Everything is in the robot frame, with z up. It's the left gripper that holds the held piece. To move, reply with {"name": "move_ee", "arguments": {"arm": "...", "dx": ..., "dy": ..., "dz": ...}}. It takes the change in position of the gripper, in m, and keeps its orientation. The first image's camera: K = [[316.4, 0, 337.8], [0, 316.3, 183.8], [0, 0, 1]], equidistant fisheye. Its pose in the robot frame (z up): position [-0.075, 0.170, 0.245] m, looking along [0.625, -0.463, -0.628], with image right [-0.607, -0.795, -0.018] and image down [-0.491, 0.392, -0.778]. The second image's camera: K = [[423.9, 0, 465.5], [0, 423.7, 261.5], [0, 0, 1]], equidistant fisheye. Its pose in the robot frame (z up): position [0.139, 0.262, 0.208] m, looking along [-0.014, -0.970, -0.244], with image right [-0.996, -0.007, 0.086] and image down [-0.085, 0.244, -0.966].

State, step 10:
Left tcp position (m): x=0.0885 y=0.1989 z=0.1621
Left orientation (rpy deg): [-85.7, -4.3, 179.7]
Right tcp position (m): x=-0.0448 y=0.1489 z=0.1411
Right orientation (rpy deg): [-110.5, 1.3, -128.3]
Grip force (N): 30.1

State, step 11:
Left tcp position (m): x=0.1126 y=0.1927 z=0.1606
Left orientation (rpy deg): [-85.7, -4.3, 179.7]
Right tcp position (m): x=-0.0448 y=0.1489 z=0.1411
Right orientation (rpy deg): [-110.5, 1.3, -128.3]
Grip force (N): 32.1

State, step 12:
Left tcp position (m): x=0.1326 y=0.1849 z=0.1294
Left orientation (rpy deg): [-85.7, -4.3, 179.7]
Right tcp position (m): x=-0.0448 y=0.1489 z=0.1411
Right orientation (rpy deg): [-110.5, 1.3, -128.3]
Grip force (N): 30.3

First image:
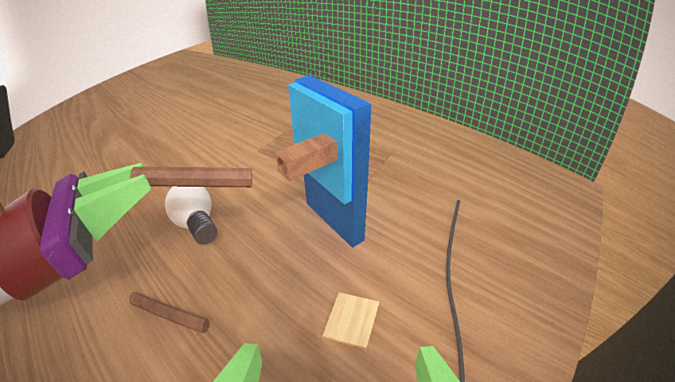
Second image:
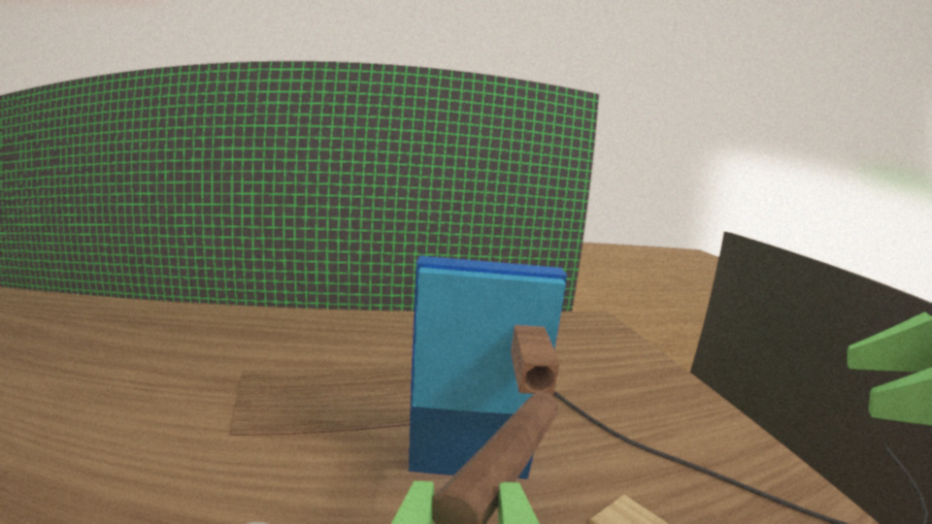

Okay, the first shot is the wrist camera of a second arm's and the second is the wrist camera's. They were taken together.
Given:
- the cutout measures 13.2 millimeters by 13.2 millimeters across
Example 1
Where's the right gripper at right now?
x=-0.0448 y=0.1489 z=0.1411
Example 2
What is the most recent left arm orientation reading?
[-85.7, -4.3, 179.7]
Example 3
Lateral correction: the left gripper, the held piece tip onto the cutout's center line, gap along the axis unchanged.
{"name": "move_ee", "arguments": {"arm": "left", "dx": -0.0022, "dy": 0.0000, "dz": -0.0001}}
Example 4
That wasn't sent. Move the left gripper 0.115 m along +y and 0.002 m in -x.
{"name": "move_ee", "arguments": {"arm": "left", "dx": -0.0020, "dy": 0.1150, "dz": 0.0000}}
